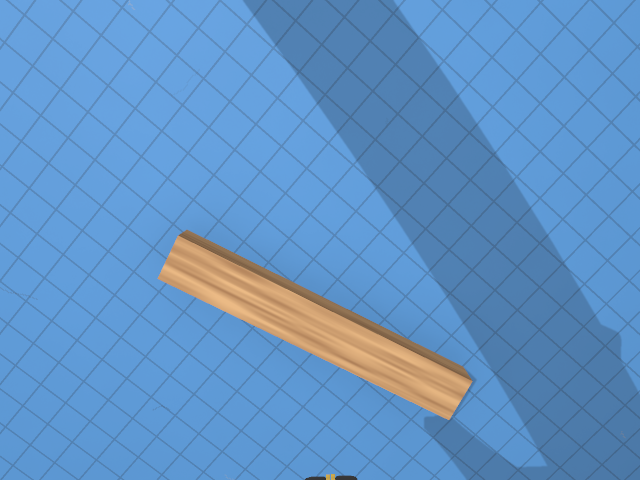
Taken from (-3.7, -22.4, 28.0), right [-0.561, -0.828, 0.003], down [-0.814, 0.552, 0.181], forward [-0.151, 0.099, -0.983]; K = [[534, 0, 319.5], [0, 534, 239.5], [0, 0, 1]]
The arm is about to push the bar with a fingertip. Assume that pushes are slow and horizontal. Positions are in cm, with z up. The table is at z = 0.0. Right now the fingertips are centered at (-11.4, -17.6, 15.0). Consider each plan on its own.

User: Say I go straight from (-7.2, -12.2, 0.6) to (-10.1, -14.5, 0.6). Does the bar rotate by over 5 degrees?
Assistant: No

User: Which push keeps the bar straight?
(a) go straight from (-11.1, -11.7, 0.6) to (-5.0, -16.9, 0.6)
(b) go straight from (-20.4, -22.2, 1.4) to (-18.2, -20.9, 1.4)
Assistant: (b)

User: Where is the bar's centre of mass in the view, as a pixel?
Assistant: (318, 324)

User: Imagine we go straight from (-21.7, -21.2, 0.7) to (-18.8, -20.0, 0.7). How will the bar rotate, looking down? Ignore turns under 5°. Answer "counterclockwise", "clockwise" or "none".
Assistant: none

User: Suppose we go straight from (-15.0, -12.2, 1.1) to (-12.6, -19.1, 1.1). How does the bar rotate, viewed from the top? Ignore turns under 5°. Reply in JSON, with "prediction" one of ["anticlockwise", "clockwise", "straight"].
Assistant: {"prediction": "anticlockwise"}

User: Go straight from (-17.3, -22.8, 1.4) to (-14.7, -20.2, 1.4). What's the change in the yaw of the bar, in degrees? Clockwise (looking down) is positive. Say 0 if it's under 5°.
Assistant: 0

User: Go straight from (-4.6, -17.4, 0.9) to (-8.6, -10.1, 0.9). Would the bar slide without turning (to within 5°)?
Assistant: No.

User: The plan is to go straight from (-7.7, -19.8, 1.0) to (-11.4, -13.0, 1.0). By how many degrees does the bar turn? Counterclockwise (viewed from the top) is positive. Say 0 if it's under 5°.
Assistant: 33

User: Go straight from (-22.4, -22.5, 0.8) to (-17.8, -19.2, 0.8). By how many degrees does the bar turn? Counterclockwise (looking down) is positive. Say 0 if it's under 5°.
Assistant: 0

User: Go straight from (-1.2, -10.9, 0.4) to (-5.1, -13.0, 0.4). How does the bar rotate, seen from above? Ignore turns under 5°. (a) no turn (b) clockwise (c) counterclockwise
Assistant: a

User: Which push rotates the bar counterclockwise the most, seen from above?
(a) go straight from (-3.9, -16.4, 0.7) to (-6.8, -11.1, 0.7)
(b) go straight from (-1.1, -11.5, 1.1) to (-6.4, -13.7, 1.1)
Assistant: (a)
